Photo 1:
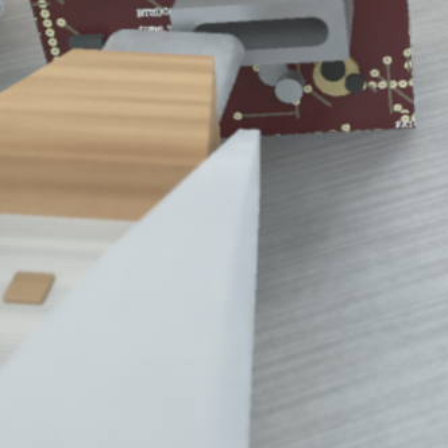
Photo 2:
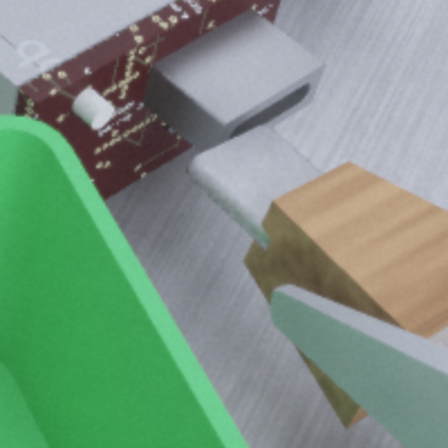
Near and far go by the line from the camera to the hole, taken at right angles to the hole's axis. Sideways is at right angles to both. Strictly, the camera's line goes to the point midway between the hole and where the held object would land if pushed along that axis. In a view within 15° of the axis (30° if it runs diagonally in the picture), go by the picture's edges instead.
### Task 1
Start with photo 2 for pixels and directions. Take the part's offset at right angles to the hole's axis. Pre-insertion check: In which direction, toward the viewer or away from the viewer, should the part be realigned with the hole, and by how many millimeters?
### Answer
Away from the viewer, 7.3 mm
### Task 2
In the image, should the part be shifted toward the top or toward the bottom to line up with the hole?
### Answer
Toward the top
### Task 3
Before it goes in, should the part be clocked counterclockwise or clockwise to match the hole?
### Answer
counterclockwise
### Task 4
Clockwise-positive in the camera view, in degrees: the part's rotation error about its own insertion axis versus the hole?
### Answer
5.7°
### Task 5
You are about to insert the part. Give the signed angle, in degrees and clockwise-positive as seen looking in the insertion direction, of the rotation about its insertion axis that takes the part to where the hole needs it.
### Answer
-5.7°
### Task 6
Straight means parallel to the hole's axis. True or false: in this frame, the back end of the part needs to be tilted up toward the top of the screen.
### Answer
True
